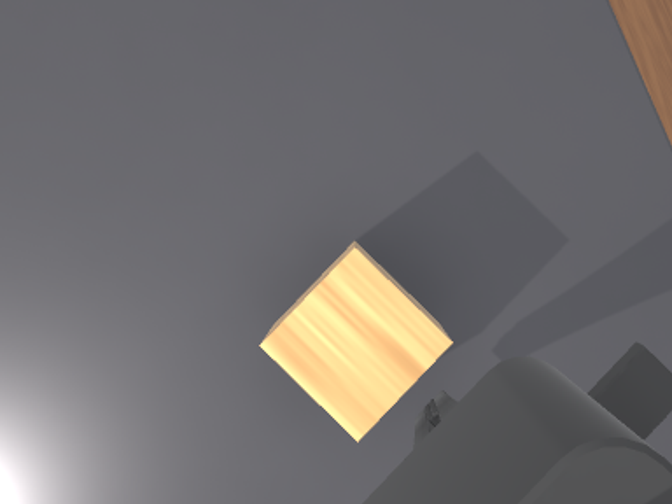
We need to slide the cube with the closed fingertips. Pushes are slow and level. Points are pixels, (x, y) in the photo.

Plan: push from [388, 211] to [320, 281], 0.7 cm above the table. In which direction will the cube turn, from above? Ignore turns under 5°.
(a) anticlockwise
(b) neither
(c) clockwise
a
